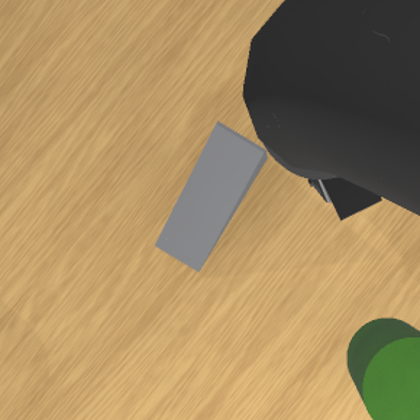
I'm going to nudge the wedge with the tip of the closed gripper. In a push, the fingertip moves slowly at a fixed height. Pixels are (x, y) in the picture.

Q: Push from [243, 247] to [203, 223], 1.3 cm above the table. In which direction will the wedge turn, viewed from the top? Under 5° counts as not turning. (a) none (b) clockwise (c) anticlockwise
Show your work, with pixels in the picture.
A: In the picture, it goes mostly left.
The center of mass is at [219, 183].
The push's line passes below the center of mass.
Pushing left, below the center of mass, turns it clockwise.
Answer: b
